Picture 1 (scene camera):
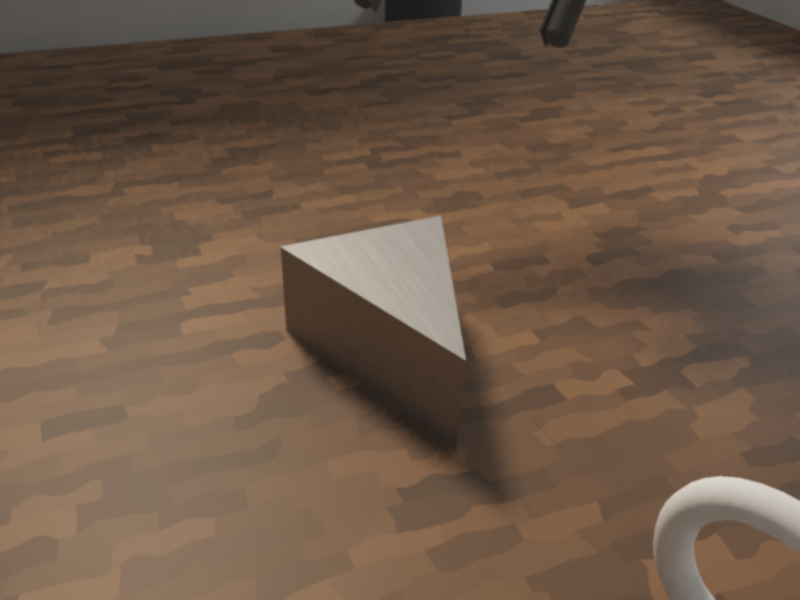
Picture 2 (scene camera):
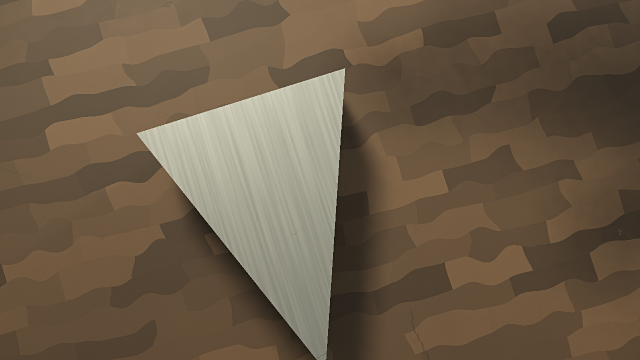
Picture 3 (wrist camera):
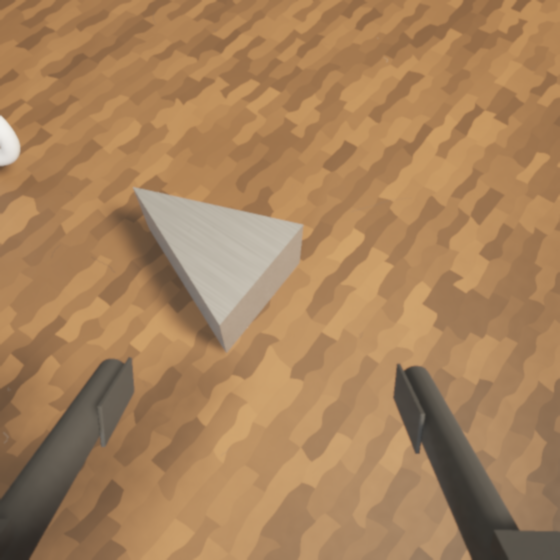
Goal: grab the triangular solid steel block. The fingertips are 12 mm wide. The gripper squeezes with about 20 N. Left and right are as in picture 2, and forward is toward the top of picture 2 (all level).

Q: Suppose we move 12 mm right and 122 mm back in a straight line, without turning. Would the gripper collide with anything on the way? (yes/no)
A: no
